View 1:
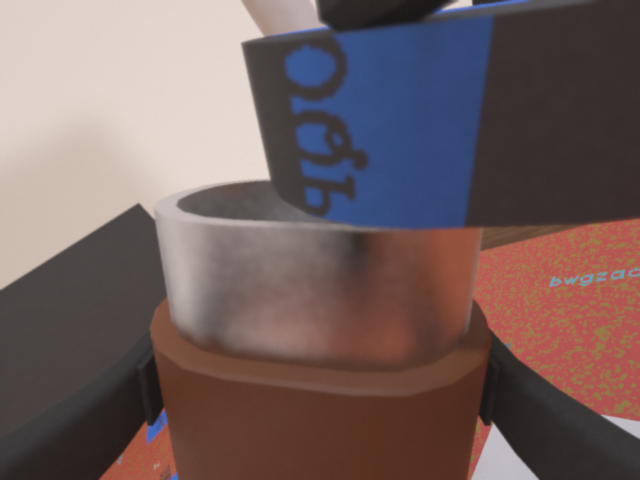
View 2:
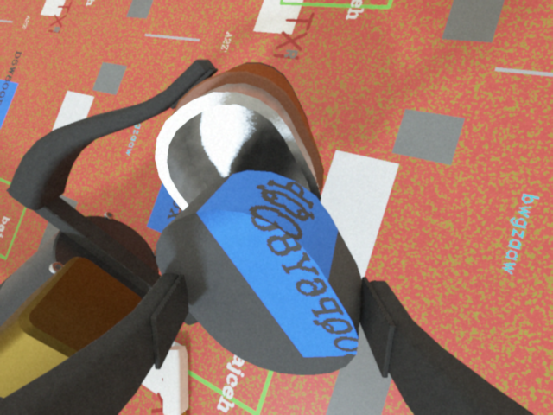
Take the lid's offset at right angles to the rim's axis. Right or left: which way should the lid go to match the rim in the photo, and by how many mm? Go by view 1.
Left, 23 mm

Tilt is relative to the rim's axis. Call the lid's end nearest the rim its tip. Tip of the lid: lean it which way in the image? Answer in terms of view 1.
Left

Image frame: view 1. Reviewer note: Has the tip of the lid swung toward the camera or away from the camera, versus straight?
The tip has swung 16.2° away from the camera.

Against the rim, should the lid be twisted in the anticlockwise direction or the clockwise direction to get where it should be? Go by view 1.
clockwise

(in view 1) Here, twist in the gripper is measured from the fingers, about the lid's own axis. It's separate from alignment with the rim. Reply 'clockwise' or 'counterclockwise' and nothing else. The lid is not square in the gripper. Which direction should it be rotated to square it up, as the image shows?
clockwise

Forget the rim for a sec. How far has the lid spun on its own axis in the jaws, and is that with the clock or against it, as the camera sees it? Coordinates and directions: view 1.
32.6 degrees against the clock

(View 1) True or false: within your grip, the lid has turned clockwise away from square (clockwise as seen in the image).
False
